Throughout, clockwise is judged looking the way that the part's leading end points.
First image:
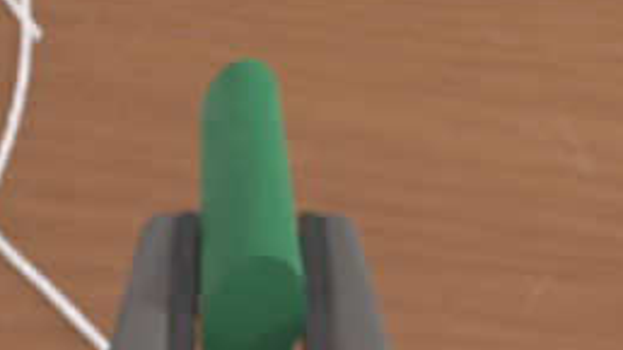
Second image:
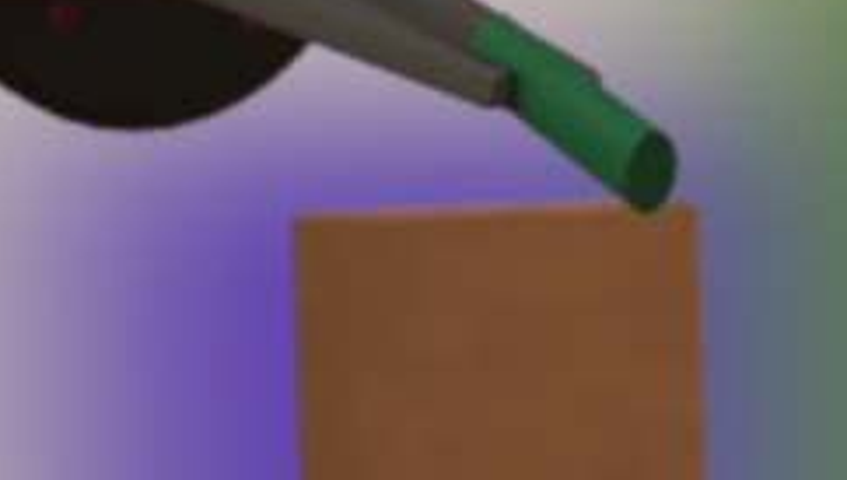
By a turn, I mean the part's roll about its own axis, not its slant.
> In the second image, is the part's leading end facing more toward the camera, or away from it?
Toward
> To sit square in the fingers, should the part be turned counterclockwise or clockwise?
Counterclockwise
